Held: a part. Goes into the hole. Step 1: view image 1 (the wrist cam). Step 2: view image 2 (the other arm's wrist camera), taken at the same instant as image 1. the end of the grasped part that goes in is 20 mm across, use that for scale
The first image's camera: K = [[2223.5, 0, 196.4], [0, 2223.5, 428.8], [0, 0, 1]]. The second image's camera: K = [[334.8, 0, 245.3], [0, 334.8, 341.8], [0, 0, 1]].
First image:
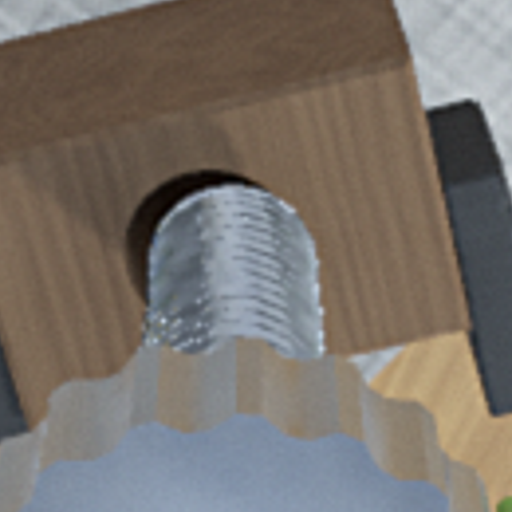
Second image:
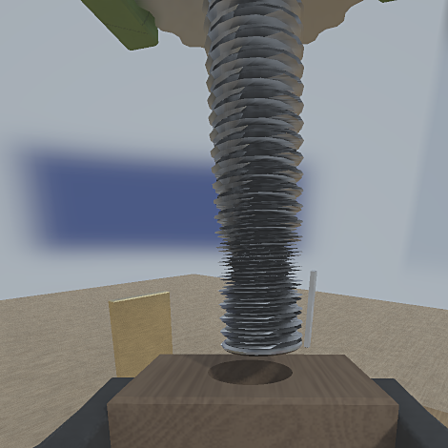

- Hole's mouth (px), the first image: (209, 251)
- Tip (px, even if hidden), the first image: (232, 260)
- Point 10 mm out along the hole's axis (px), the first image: (210, 282)
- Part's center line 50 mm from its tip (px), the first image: (230, 463)
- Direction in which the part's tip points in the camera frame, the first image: [0.02, -0.46, 0.89]
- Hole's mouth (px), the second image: (250, 370)
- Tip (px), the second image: (261, 346)
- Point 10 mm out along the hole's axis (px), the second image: (250, 330)
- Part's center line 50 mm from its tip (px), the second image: (255, 113)
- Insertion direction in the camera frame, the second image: [0.00, 0.98, 0.21]
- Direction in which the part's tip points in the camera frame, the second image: [0.04, 0.97, 0.23]
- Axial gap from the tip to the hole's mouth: 6.0 mm
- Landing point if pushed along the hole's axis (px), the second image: (261, 370)
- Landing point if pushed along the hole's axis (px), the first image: (231, 242)

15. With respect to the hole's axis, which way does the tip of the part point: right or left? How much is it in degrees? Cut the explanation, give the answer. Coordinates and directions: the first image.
Right, 1.7 degrees

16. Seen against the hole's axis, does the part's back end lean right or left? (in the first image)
Left

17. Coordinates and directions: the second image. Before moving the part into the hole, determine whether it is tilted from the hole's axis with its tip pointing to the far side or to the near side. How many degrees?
Far side, 1.0 degrees
